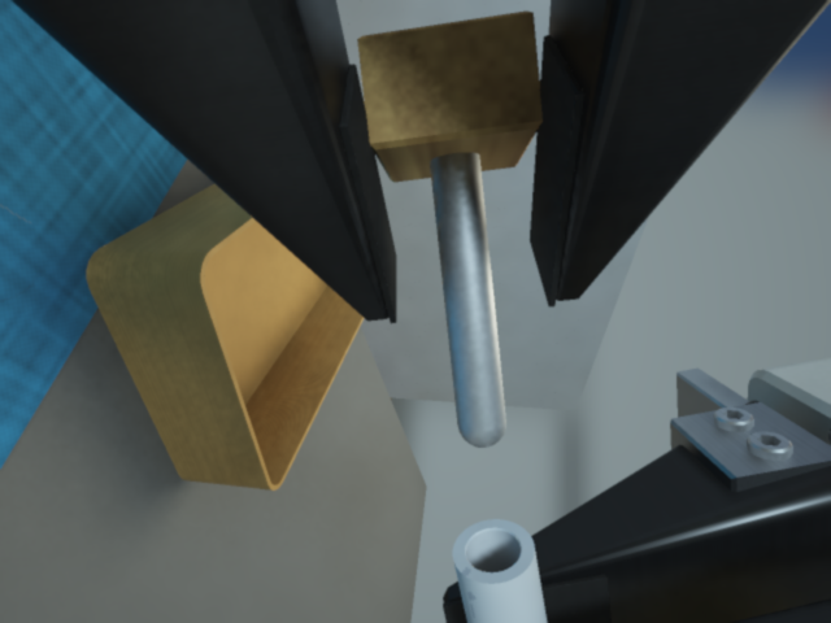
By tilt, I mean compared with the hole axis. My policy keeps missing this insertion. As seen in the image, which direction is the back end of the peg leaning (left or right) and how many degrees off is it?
Right, 5 degrees

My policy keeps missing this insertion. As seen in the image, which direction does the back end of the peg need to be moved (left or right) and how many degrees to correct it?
Left, 5 degrees

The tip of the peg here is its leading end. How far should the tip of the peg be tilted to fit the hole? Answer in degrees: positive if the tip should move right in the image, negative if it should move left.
+5°

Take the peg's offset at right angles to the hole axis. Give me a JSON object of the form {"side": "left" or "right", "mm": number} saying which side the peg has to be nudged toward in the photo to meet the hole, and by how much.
{"side": "left", "mm": 1.3}

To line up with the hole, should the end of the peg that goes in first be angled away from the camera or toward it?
away

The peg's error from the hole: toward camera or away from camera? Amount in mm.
Away from camera, 1.9 mm.

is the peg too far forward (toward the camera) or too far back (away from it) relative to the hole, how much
too far back, 1.9 mm
